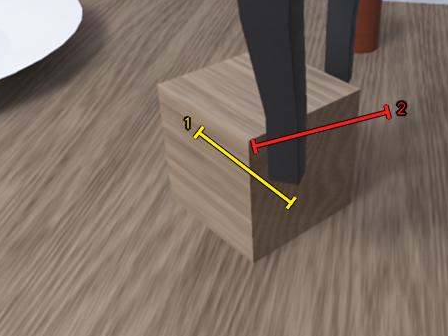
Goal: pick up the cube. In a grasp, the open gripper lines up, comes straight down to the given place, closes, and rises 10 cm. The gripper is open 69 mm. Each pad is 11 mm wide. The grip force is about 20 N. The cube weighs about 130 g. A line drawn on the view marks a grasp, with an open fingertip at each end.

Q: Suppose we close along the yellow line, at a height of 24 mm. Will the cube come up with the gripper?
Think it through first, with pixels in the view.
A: Open fingertips: (198, 132) and (291, 202)
Way in: clear.
The fingers overlap it by 35 mm from their tips.
Width at the pads: 59 mm
Once gripped, the pads press on it head-on.
Weight: about 130 g
Center of mass: (260, 147), 10 mm horizontally from the middle of where it's gripped
The pads can hold that.
Answer: Yes
